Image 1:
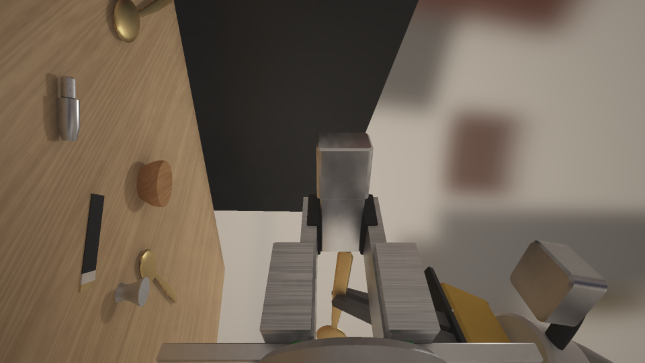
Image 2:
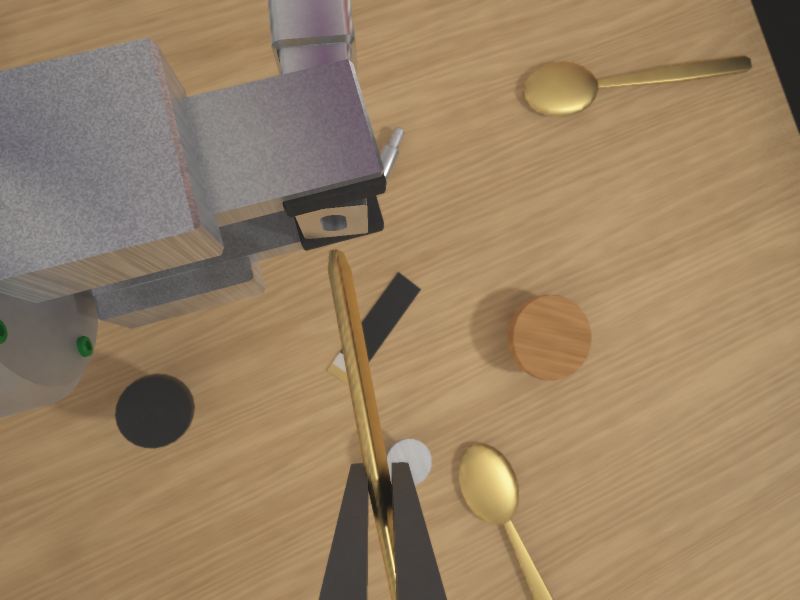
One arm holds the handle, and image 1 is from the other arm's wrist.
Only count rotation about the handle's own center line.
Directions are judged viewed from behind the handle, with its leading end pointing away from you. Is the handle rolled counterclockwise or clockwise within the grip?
Counterclockwise

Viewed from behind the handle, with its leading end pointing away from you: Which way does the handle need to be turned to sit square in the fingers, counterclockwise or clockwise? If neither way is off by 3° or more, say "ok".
Clockwise

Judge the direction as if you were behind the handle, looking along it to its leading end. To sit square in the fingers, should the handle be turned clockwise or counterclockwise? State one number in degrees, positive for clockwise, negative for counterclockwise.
16
